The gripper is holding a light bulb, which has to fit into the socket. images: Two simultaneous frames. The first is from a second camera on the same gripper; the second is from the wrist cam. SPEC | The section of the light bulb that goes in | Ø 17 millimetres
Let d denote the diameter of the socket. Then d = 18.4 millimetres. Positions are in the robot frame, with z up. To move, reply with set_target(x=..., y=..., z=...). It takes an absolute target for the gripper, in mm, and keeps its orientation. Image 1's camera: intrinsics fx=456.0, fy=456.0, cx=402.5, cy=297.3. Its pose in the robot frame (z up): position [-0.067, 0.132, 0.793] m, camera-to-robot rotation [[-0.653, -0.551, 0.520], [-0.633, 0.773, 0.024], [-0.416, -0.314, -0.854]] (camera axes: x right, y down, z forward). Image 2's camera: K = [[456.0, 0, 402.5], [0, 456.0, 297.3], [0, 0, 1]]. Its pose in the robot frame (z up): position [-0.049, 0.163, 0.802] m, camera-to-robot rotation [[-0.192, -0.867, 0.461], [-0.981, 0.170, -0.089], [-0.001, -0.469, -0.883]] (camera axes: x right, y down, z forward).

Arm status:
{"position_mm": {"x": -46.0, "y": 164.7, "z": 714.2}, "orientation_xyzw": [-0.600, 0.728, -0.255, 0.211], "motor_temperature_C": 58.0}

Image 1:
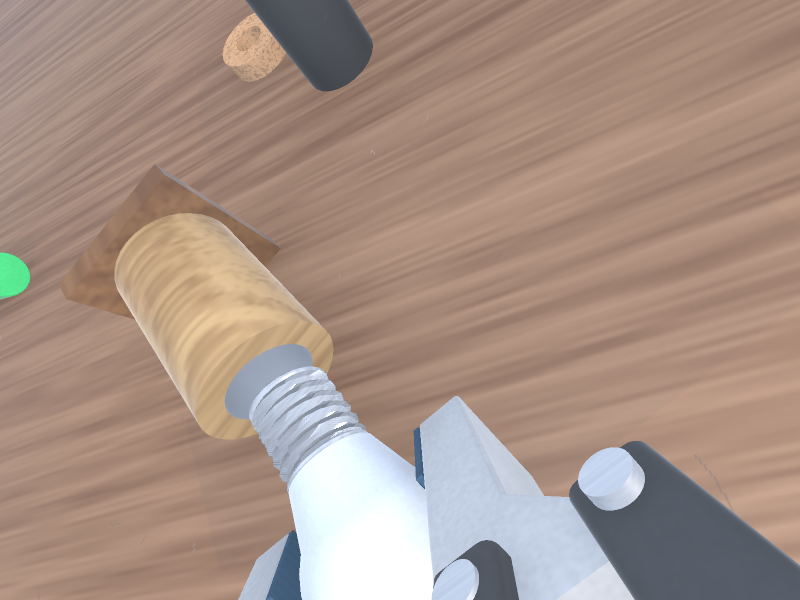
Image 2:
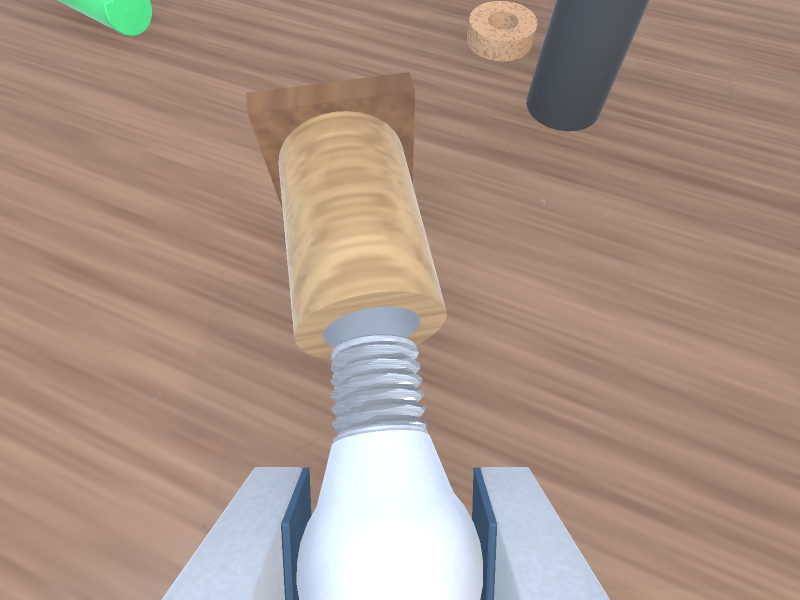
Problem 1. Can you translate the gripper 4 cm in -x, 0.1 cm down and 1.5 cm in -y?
set_target(x=-86.0, y=149.7, z=713.2)
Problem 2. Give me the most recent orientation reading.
[-0.600, 0.728, -0.255, 0.211]
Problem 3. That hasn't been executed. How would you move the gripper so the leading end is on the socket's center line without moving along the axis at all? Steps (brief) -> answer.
Now at {"x": -46.0, "y": 164.7, "z": 714.2}
Move by {"x": 0.0, "y": -0.3, "z": 3.1}
x: -46.0 + 0.0 = -46.0
y: 164.7 - 0.3 = 164.4
z: 714.2 + 3.1 = 717.3
Answer: set_target(x=-46.0, y=164.4, z=717.3)
